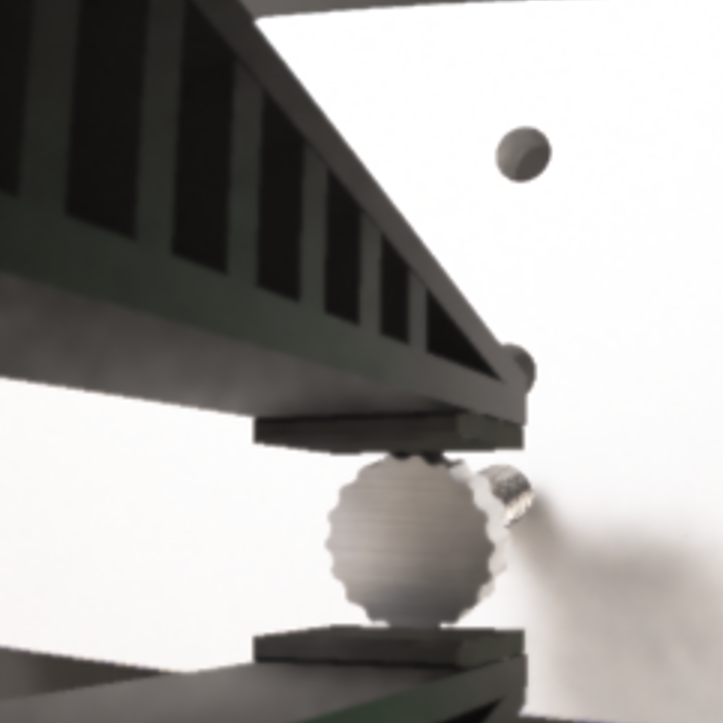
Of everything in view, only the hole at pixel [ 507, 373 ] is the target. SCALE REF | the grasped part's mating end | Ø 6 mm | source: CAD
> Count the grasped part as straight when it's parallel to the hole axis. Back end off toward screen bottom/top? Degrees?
Toward screen bottom, 11°
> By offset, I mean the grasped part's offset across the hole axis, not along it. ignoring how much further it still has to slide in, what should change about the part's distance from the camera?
make it farther
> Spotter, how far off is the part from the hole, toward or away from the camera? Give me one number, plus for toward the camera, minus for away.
+3.6 mm
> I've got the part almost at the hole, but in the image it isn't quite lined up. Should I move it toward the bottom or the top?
top
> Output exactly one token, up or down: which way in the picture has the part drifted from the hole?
down
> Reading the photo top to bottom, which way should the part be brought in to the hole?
Toward the top
